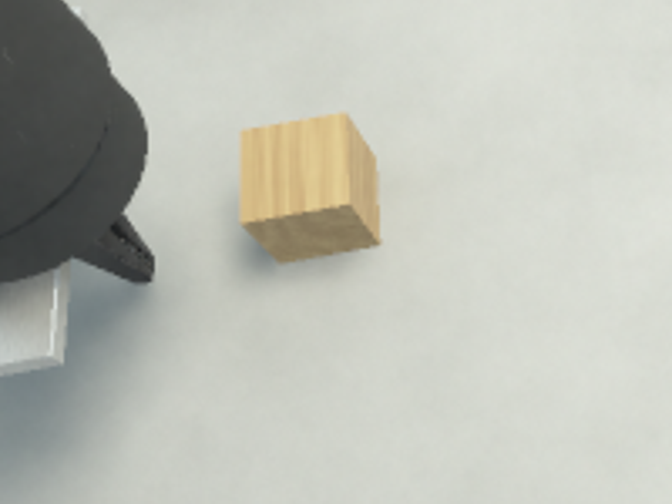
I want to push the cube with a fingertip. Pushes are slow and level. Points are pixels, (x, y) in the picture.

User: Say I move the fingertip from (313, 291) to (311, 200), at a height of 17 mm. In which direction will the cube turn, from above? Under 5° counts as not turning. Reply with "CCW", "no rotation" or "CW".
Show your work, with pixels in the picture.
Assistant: In the picture, it goes mostly up.
The center of mass is at (312, 189).
The push's line passes through the center of mass.
Pushing up, through the center of mass, slides it with almost no turn.
Answer: no rotation
